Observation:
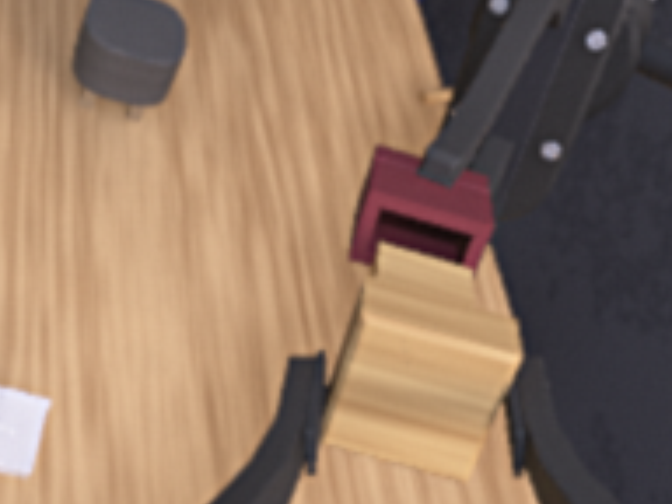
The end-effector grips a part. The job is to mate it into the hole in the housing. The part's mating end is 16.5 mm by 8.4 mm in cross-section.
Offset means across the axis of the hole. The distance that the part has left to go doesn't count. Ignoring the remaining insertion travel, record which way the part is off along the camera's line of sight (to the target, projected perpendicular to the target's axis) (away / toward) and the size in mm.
Away, 3.1 mm

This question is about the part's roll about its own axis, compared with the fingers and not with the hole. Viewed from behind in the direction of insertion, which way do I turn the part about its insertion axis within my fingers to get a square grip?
Anticlockwise
